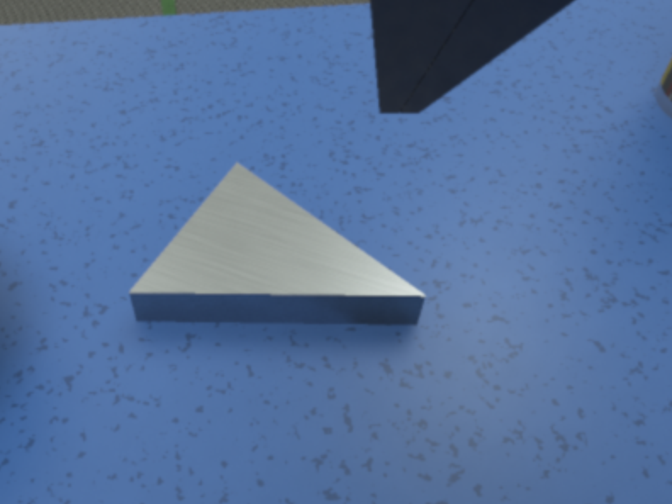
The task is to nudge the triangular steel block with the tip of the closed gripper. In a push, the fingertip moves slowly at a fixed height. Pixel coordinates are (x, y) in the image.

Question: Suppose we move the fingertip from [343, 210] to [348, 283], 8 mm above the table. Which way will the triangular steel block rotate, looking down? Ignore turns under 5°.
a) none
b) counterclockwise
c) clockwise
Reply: c
